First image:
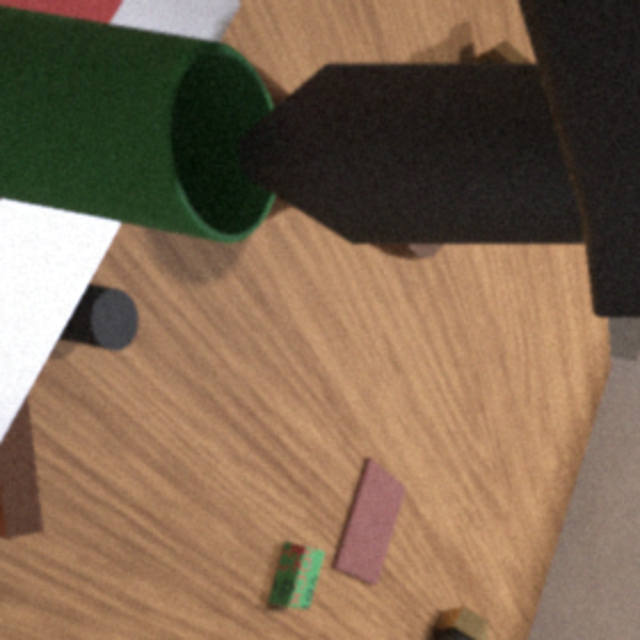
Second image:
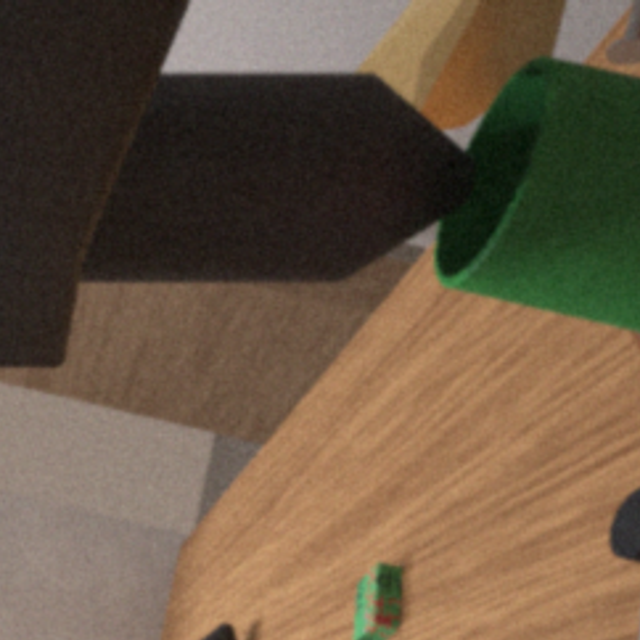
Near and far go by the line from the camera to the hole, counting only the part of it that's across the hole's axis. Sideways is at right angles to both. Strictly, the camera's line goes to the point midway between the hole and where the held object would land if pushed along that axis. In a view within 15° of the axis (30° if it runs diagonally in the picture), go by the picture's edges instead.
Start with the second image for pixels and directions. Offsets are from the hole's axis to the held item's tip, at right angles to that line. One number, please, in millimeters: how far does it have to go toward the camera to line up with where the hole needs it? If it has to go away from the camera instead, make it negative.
+1.0 mm
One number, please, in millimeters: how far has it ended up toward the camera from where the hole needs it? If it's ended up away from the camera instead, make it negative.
-1.0 mm
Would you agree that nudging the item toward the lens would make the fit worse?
No
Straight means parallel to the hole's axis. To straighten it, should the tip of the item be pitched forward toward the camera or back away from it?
The tip should be pitched forward toward the camera.
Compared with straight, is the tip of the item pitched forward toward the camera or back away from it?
The tip is pitched back away from the camera.
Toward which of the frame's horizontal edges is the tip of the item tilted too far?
Toward the top edge
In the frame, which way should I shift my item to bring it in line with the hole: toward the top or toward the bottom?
top
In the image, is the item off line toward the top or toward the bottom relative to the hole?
Toward the bottom
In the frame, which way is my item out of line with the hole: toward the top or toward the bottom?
bottom
